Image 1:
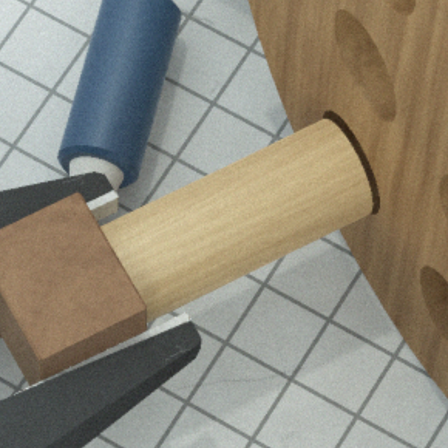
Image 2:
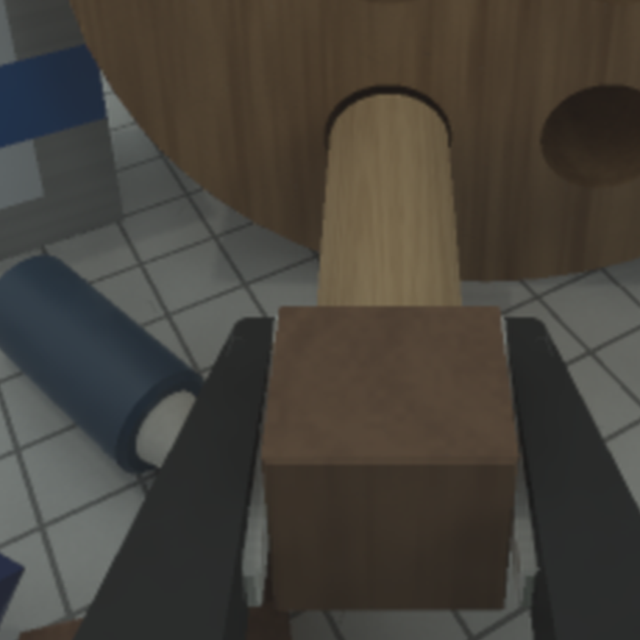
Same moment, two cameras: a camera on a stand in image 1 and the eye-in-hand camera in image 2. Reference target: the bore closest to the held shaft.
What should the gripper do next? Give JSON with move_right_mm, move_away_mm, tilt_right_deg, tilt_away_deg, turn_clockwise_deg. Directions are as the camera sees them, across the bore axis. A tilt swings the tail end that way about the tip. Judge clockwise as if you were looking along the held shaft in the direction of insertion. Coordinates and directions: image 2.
{"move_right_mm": -0.2, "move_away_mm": -0.3, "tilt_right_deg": 0, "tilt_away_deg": 0, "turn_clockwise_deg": 0}
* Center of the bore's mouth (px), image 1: [351, 162]
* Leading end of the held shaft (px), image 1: [346, 166]
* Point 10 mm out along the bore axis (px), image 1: [303, 185]
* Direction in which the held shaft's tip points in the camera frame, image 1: [0.88, -0.44, 0.16]
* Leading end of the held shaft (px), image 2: [389, 143]
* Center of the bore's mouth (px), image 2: [387, 137]
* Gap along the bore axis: 1.2 mm
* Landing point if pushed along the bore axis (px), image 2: [389, 139]
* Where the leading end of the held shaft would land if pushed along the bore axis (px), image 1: [351, 164]
